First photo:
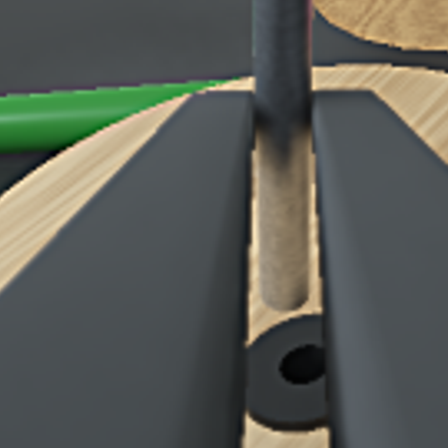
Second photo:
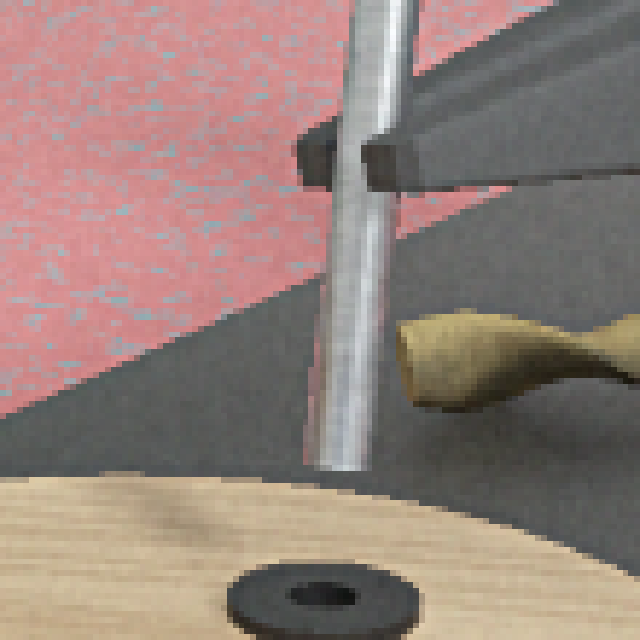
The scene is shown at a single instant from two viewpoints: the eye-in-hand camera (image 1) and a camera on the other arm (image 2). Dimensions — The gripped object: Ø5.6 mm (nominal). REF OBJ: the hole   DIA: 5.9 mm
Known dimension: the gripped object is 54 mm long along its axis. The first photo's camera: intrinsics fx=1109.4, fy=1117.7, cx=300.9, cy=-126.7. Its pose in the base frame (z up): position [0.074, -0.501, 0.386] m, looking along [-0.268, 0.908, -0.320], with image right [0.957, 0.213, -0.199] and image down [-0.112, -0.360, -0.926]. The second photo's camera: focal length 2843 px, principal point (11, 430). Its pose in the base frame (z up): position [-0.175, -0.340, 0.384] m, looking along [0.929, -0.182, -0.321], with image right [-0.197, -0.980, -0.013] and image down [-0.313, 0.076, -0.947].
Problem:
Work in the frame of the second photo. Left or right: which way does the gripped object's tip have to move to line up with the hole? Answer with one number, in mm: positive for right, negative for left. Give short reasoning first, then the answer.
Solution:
Tip at (336, 468), hole at (323, 595)
Gap along the axis ≈ 11.0 mm
Pushed straight in, it lands at (333, 593)
Its miss has a component of 9.6 px right
Scale that way ≈ 12.16 px/mm
Offset = 9.6 / 12.16 = 0.8 mm
Answer: -0.8

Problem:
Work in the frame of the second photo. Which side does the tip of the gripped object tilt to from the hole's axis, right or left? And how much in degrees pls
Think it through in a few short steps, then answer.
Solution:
Tip at (336, 468)
30 mm back along its center line: (375, 100)
If it were straight, that would be at (345, 106)
The difference has a component of 31.2 px right
At about 12.66 px/mm, that's 31.2 / 12.66 = 2.5 mm
Its back end leans asin(2.5 / 30) = 5° that way, so its tip points left
Answer: 5° left

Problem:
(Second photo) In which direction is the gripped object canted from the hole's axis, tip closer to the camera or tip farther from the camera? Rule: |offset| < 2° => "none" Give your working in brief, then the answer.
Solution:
If it were straight, the gripped object would be seen about 71° from end-on
It's seen about 87° from end-on
Its back end leans 87 - 71 = 16° farther from the camera, so its tip points closer to the camera
Answer: closer
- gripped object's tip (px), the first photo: (284, 290)
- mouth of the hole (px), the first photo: (304, 364)
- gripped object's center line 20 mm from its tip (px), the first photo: (283, 156)
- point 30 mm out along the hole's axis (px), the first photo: (247, 136)
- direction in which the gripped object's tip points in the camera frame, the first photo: [0.00, 0.86, 0.52]
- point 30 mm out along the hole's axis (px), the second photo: (331, 244)
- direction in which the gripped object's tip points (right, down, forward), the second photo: [-0.10, 0.99, 0.06]
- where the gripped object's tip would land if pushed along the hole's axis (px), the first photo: (304, 370)
